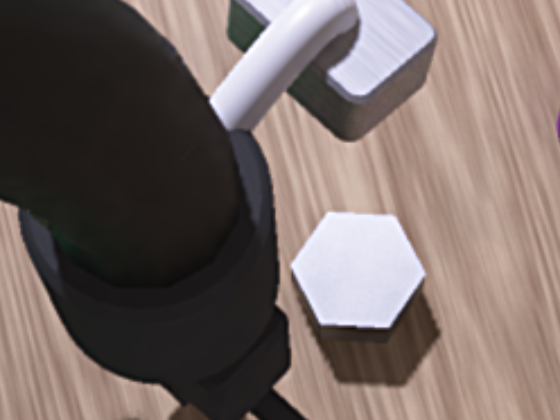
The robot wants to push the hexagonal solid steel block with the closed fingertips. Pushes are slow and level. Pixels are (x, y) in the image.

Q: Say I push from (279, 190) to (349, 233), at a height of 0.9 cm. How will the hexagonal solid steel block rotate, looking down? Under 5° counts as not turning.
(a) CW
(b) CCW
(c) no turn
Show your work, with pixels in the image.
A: In the image, it goes mostly right.
The center of mass is at (357, 278).
The push's line passes above the center of mass.
Pushing right, above the center of mass, turns it clockwise.
Answer: a
